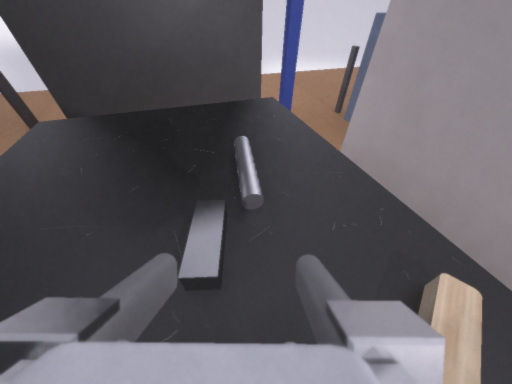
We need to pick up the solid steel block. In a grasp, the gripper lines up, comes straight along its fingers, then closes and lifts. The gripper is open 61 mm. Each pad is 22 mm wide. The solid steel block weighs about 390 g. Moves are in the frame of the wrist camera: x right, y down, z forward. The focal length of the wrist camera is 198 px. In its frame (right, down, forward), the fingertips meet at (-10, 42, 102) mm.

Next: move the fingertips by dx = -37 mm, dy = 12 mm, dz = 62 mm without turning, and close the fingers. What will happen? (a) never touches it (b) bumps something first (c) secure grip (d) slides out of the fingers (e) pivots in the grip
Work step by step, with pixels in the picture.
Open fingertips: (162, 256) and (235, 257)
Their height above the table: 12 mm
Way in: clear.
The fingers overlap it by 24 mm from their tips.
Width at the pads: 27 mm
Once gripped, the pads press on it head-on.
Weight: about 390 g
Center of mass: (207, 239)
The pads can hold that.
Answer: c
